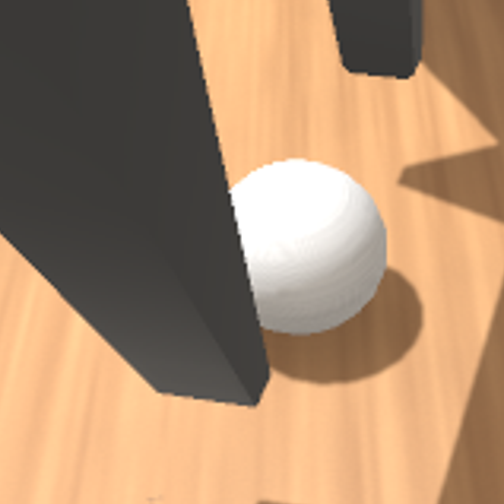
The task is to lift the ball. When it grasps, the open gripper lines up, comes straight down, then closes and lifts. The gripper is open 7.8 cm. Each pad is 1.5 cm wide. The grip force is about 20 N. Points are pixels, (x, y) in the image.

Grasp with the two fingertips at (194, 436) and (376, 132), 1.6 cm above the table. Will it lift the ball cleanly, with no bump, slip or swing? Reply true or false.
true
